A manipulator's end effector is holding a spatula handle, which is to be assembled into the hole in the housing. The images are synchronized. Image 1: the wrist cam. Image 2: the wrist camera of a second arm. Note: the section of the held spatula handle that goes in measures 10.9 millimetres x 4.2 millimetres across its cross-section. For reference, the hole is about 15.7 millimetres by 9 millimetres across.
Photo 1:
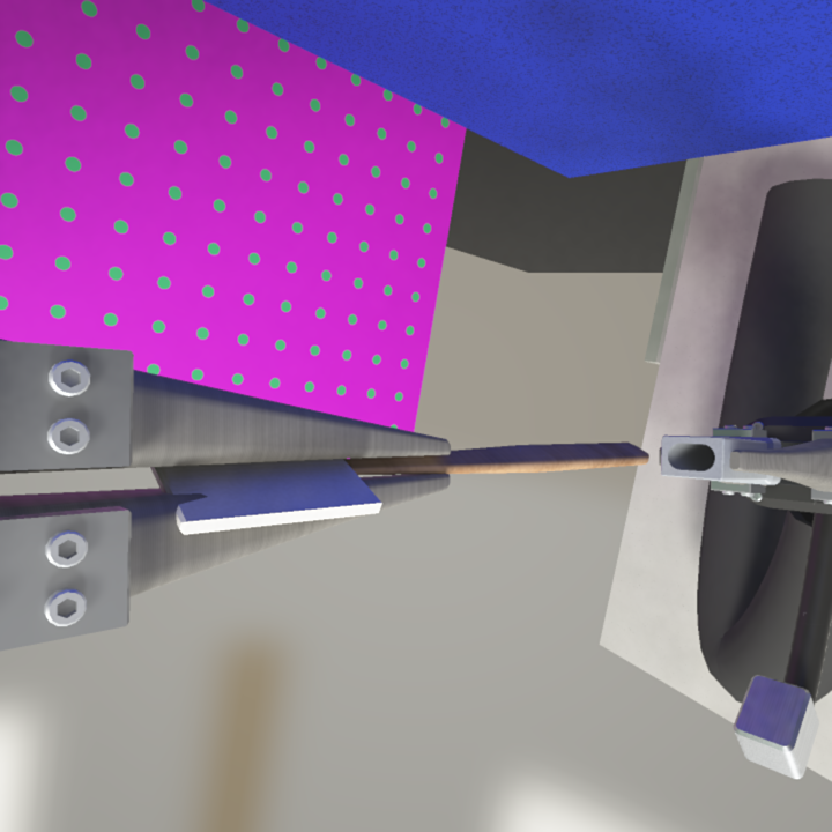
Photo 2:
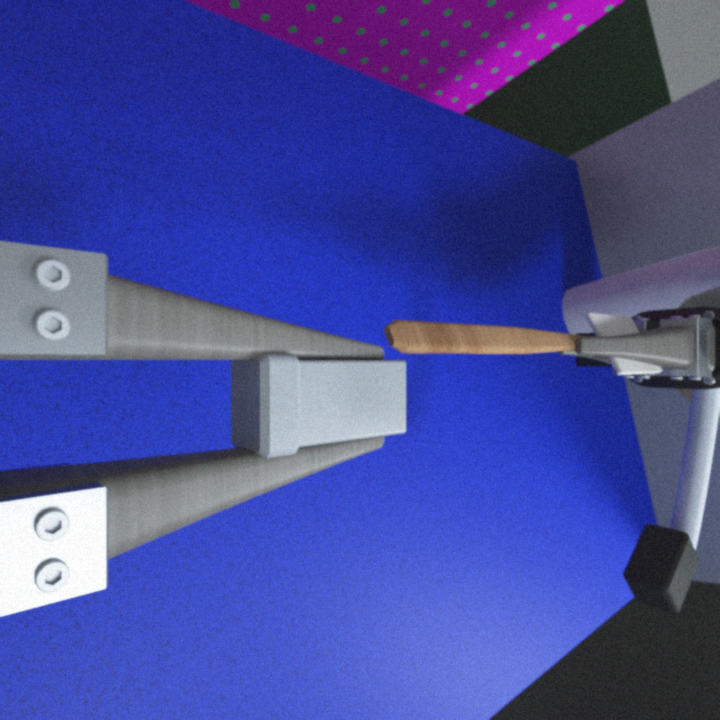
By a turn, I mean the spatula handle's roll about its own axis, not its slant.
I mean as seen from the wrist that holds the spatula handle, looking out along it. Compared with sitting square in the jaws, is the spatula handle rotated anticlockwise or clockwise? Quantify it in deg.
clockwise, 29°
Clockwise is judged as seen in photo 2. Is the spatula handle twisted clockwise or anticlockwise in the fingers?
anticlockwise
